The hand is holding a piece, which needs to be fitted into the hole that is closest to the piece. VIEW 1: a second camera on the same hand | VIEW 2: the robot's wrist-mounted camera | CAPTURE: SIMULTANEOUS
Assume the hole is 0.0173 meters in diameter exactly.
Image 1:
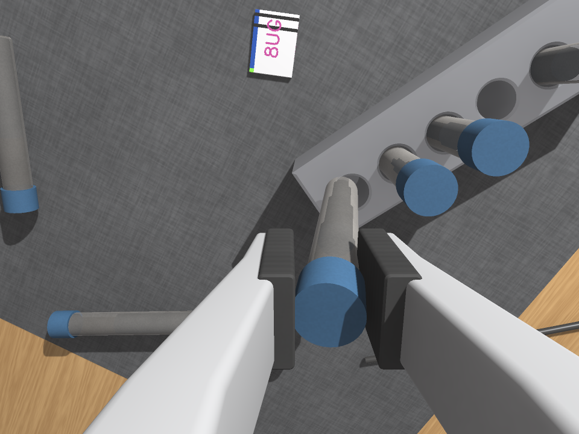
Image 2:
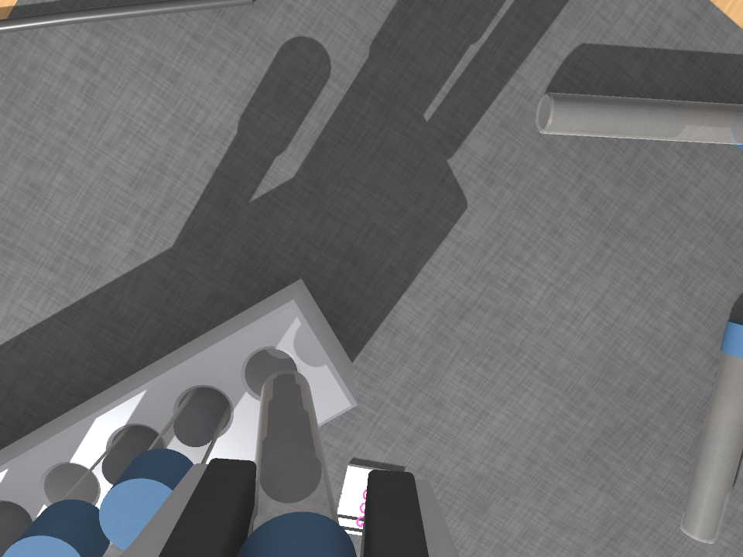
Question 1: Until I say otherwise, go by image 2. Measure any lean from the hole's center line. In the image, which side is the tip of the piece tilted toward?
Left
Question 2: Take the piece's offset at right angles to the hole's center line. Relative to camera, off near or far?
Far
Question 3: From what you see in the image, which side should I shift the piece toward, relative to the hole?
The left
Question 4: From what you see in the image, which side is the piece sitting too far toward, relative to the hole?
The right
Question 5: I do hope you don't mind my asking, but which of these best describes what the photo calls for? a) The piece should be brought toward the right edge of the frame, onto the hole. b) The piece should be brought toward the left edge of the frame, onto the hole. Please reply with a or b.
b
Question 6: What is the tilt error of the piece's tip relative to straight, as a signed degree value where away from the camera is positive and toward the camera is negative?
+5°
